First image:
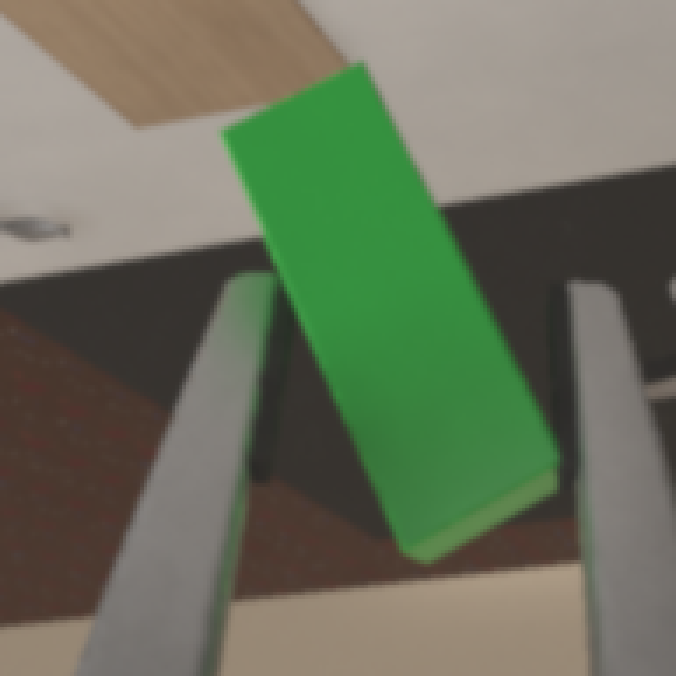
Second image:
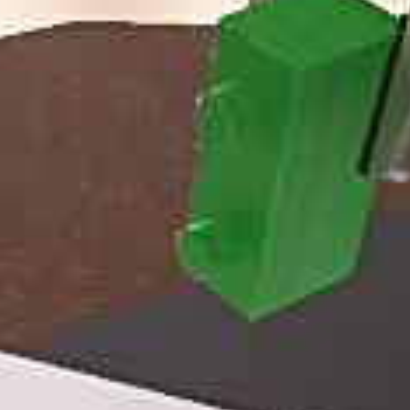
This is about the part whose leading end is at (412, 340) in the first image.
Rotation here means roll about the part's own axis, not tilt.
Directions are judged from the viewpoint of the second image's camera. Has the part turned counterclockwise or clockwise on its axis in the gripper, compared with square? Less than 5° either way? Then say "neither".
clockwise

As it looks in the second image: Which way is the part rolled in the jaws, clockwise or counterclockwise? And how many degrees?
clockwise, 28°

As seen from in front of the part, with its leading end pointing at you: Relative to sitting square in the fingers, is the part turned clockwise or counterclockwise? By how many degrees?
clockwise, 28°
